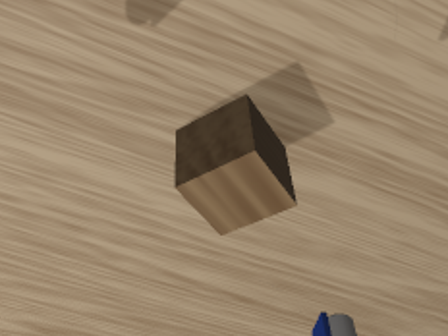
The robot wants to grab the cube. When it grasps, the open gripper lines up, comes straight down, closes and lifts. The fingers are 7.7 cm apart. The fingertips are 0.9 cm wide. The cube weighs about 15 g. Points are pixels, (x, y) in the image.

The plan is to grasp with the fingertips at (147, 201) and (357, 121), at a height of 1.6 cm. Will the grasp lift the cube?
Yes.
